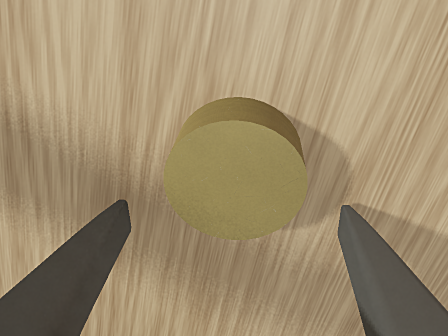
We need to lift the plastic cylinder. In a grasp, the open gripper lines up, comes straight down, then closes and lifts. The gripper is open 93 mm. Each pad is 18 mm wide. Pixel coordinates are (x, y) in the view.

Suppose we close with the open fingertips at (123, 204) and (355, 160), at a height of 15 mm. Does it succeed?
Yes
